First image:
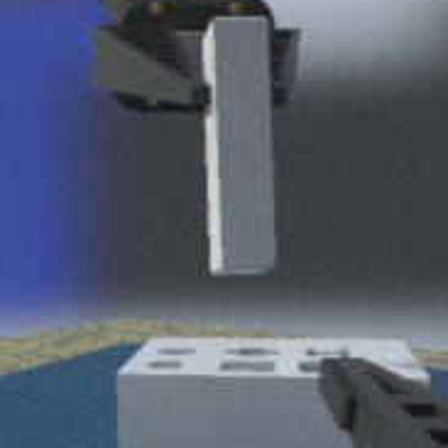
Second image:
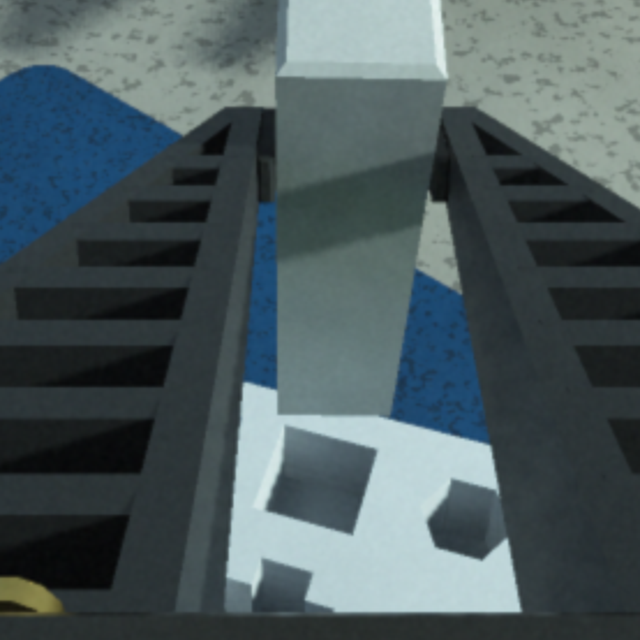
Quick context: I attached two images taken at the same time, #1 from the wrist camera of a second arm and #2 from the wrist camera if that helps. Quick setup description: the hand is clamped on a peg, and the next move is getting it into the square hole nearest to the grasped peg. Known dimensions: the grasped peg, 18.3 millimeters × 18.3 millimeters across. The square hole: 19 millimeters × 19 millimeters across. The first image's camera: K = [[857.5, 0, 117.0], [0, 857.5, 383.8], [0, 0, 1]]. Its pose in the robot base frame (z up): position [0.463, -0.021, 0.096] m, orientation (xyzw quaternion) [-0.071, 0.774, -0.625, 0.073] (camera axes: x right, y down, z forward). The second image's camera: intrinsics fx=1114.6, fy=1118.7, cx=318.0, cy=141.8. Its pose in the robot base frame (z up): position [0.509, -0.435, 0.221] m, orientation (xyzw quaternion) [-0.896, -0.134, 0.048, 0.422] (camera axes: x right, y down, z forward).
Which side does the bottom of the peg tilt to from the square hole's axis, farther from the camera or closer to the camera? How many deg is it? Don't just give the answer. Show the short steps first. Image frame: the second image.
If it were straight, the peg would be seen about 39° from end-on
It's seen about 28° from end-on
Its top leans 39 - 28 = 11° closer to the camera, so its bottom points farther from the camera
Answer: Farther, 11 deg

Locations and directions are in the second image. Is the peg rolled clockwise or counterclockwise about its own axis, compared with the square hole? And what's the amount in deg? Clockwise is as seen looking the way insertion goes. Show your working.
Across its bottom, its midline runs from (286, 367) to (380, 369)
Matched to the square hole, that would run from (288, 355) to (379, 381)
So it's rolled about 16° counterclockwise
Answer: Counterclockwise, 16 deg
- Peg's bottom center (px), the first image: (242, 271)
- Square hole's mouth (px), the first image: (247, 366)
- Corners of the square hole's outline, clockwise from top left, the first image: (222, 360), (276, 361), (274, 371), (218, 370)
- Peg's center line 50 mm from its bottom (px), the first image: (237, 124)
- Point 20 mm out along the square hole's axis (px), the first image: (248, 309)
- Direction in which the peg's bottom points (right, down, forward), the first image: [0.04, 1.00, 0.02]
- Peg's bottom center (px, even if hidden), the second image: (333, 368)
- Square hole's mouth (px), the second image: (317, 477)
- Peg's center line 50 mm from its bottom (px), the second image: (346, 189)
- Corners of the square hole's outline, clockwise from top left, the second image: (284, 424), (378, 449), (352, 535), (252, 507)
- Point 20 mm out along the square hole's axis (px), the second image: (319, 411)
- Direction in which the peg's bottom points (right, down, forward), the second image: [-0.03, 0.63, 0.77]
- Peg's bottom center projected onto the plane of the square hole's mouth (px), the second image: (327, 480)
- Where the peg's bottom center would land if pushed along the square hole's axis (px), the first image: (242, 365)

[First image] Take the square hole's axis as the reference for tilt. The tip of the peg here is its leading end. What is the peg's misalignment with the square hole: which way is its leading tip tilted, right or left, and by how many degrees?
Right, 2 degrees

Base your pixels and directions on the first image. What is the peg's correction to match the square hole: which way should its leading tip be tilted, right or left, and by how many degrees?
Left, 2 degrees

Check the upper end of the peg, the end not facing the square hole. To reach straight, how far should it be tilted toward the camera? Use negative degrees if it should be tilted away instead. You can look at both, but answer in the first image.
11°
